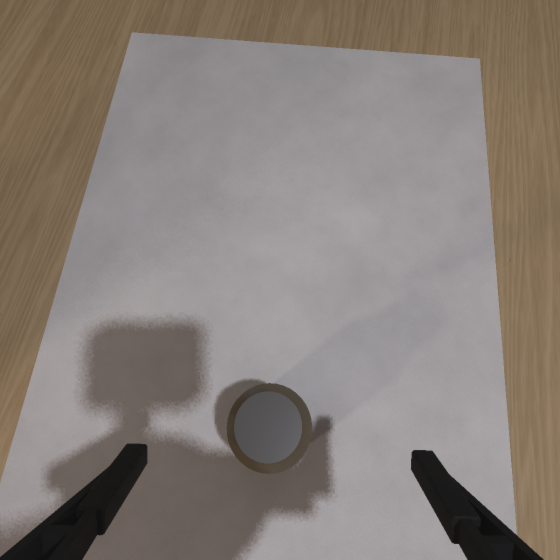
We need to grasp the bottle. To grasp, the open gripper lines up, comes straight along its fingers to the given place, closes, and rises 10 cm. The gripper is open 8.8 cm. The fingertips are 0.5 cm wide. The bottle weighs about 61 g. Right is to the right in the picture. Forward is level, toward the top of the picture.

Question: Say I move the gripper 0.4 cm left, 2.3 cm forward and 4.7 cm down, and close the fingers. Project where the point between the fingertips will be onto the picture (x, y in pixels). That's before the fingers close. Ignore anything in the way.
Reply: (269, 397)

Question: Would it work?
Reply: Yes

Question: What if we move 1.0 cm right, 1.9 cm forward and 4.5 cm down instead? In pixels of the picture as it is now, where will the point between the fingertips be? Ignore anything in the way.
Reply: (302, 404)

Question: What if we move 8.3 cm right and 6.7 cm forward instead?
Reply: (492, 269)
